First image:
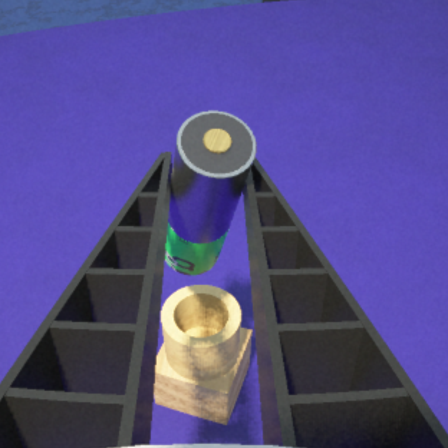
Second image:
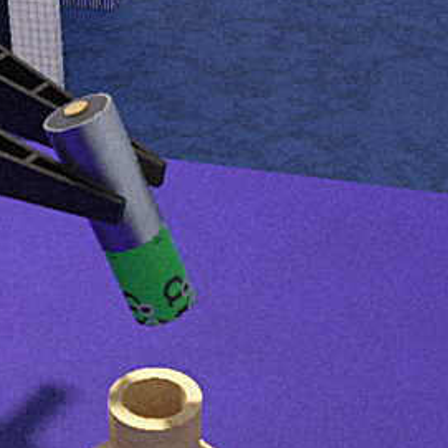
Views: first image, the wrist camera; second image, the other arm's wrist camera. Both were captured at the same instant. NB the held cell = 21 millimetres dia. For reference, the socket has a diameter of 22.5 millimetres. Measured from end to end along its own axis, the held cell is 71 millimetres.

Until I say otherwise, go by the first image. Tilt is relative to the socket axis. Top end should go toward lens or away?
away
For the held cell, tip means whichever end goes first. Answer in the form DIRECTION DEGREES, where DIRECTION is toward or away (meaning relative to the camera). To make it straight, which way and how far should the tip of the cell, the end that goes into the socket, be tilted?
toward 20
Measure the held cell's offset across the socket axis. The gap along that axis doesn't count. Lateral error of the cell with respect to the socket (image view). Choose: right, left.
Left
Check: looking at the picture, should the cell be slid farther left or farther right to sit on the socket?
Farther right
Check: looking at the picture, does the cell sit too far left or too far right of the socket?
Too far left
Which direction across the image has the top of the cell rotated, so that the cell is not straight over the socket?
Right
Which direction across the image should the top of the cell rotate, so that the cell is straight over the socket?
Left
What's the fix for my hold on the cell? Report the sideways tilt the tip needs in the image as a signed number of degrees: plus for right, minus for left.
7°
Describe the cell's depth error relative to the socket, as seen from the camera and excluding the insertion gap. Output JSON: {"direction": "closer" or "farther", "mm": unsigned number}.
{"direction": "farther", "mm": 2.3}
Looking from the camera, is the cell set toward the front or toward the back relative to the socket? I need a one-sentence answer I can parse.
It is set toward the back.
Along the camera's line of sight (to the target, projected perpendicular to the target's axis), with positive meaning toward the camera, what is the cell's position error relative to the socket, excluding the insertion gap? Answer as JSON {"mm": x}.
{"mm": -2.3}
